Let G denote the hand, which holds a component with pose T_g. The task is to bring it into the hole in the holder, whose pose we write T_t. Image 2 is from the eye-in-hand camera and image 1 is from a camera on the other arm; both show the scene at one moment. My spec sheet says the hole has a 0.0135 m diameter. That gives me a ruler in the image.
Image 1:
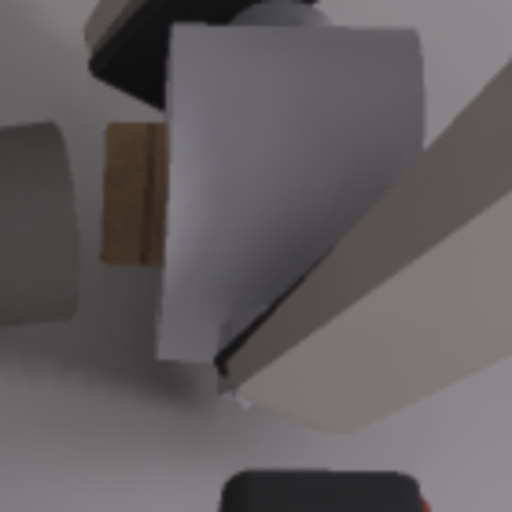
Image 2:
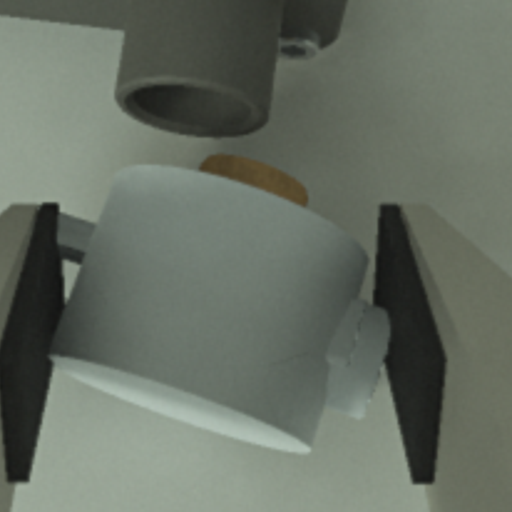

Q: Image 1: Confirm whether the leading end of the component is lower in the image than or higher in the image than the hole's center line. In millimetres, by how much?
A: Higher, 2.0 mm
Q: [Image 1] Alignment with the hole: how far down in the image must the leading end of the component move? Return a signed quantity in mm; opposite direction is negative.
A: +2.0
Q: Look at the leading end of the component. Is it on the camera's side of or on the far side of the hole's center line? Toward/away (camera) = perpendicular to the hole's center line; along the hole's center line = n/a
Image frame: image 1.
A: Far side
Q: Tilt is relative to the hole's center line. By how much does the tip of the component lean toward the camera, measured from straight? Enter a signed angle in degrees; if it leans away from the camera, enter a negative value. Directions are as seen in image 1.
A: -8°
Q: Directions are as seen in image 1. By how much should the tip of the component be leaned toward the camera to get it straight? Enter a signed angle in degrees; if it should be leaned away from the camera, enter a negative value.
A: 8°
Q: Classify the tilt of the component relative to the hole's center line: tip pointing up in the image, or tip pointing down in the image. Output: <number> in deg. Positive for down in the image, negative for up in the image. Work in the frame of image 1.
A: -8
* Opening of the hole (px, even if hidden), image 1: (65, 220)
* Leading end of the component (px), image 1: (103, 193)
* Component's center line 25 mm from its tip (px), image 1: (374, 198)
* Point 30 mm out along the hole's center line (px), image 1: (396, 179)
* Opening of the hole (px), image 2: (191, 111)
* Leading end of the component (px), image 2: (255, 177)
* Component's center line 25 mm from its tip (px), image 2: (184, 385)
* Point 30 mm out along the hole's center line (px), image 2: (151, 378)
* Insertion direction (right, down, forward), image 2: [0.13, -0.95, 0.28]
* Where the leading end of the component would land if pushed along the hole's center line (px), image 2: (260, 137)
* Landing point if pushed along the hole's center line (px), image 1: (50, 199)
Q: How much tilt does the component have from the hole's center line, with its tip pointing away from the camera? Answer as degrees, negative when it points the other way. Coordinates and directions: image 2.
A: 0
